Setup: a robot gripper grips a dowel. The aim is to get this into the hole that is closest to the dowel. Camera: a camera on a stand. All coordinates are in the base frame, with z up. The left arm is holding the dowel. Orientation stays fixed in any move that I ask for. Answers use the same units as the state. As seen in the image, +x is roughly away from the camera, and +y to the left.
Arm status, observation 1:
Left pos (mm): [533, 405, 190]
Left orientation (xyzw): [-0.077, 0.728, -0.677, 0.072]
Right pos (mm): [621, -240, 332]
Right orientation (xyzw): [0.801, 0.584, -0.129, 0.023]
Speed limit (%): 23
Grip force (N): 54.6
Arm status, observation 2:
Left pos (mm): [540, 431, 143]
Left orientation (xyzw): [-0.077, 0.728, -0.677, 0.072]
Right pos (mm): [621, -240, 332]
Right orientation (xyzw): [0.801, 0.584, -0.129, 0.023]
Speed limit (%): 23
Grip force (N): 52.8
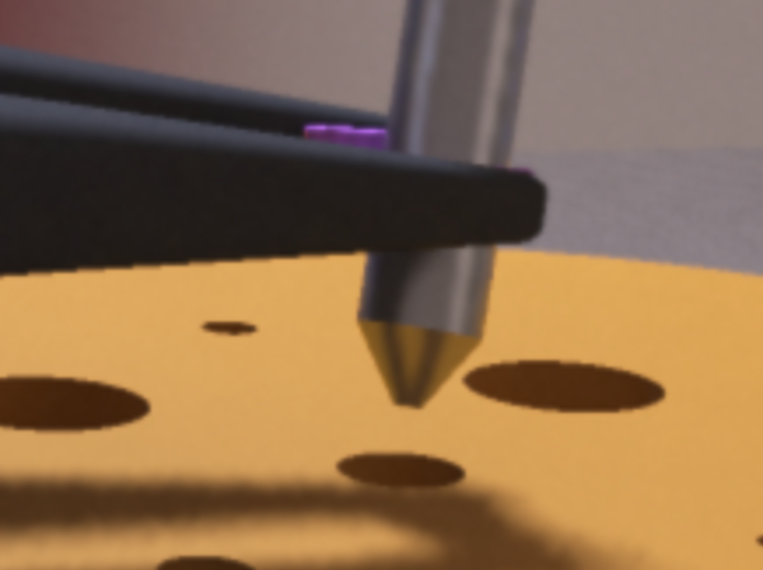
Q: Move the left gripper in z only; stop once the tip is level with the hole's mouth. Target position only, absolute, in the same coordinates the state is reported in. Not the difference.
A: [540, 431, 136]
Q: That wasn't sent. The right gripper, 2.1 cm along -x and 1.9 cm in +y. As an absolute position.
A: [600, -221, 332]
